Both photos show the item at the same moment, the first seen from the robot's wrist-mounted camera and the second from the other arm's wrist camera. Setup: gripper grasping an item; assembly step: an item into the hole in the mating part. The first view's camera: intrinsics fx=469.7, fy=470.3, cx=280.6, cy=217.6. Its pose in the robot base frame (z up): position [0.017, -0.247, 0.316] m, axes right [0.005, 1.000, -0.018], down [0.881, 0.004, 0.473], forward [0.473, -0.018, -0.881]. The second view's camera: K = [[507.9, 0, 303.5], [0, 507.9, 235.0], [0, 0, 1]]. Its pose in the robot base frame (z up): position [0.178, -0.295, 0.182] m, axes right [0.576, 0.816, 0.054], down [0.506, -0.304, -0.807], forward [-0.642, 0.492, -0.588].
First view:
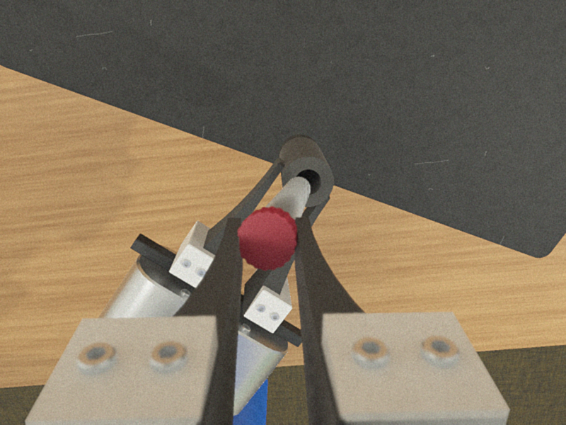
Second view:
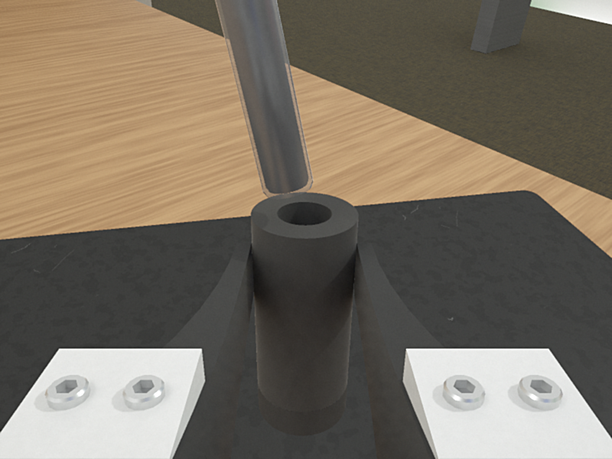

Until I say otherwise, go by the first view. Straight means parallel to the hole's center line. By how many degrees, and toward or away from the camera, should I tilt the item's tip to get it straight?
12 degrees, toward the camera.
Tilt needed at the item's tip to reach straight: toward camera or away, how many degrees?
Toward, 12°
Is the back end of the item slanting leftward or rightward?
It slants leftward.
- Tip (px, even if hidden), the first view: (298, 188)
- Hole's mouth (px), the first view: (308, 182)
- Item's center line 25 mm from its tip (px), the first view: (294, 195)
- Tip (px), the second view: (288, 190)
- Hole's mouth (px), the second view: (304, 213)
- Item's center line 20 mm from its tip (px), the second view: (266, 92)
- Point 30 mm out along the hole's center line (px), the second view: (306, 71)
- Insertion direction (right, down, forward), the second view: [-0.01, 0.88, 0.47]
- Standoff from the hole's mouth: 7 mm
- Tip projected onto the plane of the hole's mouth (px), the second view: (289, 220)
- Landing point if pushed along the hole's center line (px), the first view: (297, 184)
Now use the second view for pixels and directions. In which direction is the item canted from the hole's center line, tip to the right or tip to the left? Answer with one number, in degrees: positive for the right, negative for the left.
12
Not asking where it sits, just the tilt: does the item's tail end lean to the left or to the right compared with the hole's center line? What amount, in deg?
12 degrees left
